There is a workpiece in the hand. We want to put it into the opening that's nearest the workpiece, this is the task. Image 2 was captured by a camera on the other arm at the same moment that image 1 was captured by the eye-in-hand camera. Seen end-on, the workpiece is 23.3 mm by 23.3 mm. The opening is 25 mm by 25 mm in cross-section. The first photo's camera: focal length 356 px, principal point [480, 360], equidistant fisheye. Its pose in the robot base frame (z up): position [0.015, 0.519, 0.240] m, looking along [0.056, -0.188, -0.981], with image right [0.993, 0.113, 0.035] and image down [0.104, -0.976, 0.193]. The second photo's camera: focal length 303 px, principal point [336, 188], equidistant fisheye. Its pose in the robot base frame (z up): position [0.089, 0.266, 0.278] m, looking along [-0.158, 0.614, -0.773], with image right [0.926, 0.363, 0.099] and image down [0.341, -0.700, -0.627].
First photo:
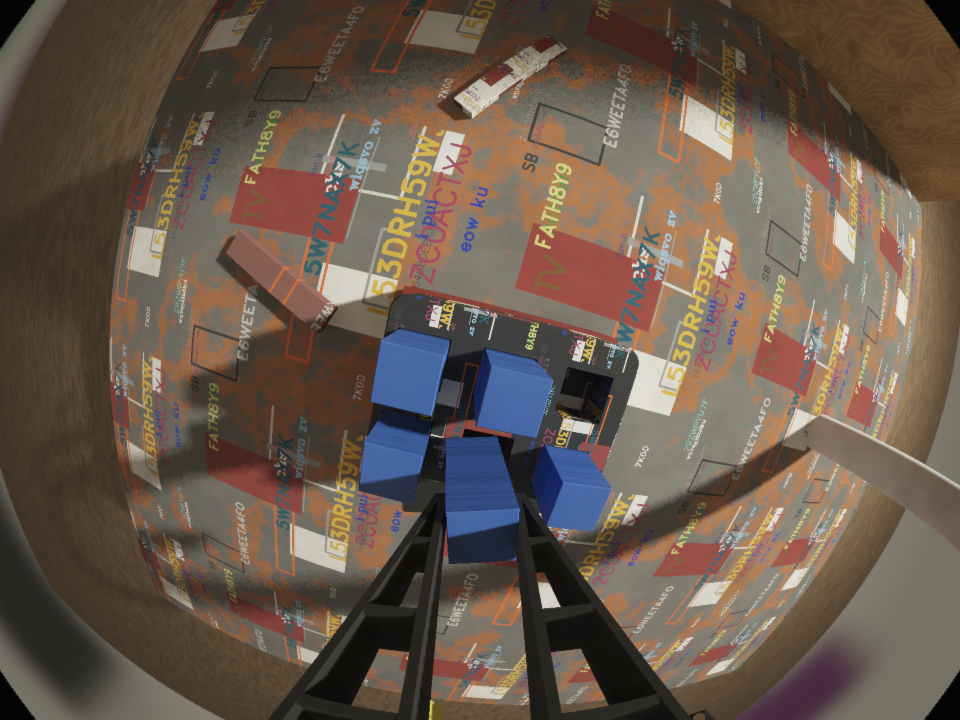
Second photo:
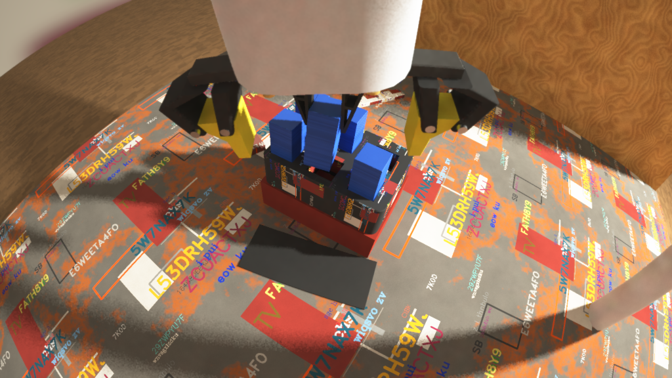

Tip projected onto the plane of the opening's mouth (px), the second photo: [319, 163]
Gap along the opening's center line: 6.1 mm
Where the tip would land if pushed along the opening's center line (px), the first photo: [471, 453]
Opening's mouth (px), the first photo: [483, 456]
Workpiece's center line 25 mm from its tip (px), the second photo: [323, 138]
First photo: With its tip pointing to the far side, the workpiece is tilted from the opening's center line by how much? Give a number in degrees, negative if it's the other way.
-1
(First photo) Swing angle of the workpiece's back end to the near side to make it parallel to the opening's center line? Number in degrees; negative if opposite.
1
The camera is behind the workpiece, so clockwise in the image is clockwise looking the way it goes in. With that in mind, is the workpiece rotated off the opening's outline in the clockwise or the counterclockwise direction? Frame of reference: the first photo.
It's rotated off in the counterclockwise direction.
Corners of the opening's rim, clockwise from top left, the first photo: [464, 428], [515, 438], [501, 482], [453, 472]
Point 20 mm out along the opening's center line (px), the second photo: [327, 150]
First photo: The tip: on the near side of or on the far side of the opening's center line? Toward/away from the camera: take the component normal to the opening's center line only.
Near side
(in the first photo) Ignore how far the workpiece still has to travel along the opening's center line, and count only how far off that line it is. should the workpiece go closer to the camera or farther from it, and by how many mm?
farther from the camera, 1.8 mm
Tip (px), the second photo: [320, 158]
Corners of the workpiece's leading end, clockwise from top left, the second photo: [311, 146], [336, 153], [329, 172], [303, 164]
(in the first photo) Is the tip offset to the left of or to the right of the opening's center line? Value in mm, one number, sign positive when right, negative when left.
-5.8
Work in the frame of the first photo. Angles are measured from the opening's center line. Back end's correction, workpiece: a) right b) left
b
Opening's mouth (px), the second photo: [325, 166]
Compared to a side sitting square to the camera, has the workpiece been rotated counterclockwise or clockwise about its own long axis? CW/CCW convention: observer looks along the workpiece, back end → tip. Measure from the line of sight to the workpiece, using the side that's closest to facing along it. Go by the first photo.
Clockwise
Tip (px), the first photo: [471, 459]
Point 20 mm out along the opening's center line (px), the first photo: [485, 476]
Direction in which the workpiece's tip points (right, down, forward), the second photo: [-0.14, 0.61, 0.78]
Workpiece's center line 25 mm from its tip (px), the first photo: [475, 487]
